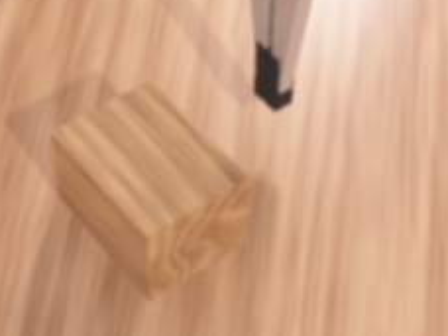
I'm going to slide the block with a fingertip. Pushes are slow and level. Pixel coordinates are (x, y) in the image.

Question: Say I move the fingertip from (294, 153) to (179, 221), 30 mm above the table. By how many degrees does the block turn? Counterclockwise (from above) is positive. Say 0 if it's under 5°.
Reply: -38
